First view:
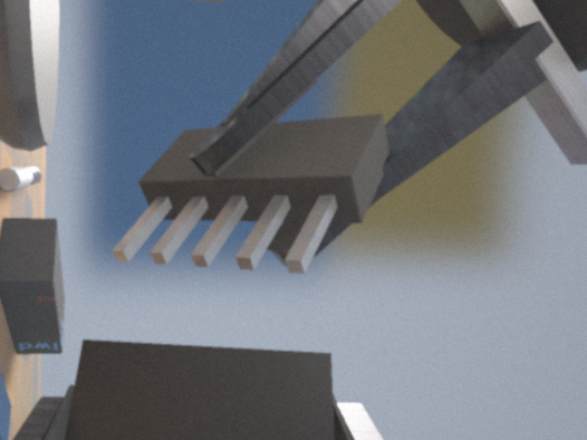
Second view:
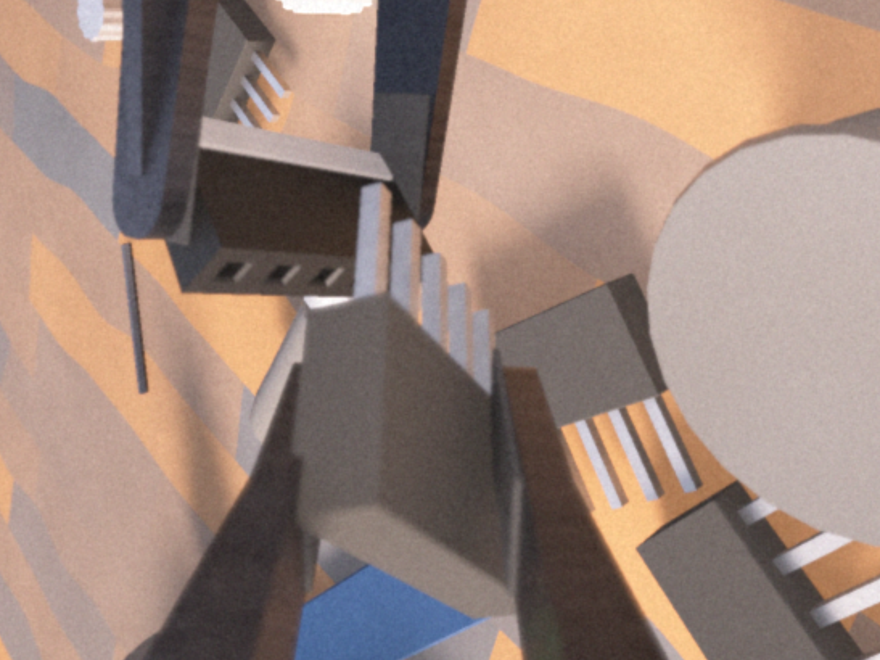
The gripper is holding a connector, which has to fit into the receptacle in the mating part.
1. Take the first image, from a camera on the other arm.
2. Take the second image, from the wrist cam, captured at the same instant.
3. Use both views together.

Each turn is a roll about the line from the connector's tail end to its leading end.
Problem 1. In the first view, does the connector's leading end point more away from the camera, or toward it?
Toward
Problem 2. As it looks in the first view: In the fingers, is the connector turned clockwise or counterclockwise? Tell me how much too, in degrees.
Clockwise, 26°
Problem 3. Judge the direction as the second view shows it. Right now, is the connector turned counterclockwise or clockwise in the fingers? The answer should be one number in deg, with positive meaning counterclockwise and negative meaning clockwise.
26
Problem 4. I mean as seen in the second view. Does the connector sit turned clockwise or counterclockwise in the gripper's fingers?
Counterclockwise
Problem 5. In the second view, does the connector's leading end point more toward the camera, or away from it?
Away
